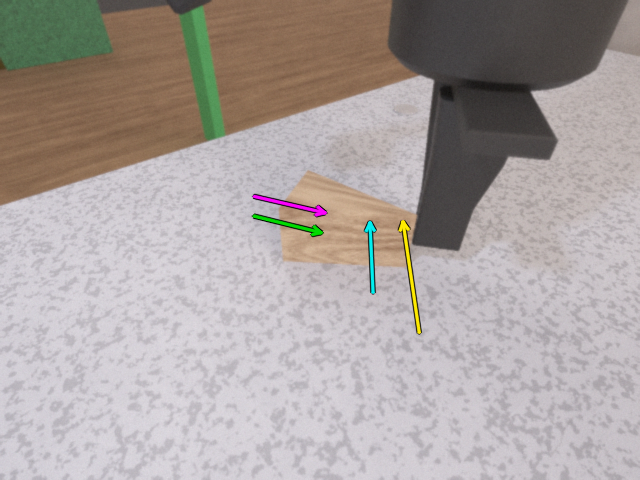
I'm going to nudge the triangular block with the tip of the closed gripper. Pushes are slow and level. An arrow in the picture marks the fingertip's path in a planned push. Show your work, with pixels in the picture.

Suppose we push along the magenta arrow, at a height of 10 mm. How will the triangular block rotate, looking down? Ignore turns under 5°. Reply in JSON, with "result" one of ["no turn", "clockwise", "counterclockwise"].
Center of mass: [332, 223]
Path: [254, 196] to [324, 212]
Looking along the push, its line passes 16 mm left of the center of mass.
Pushing on the left turns it clockwise.
Answer: {"result": "clockwise"}
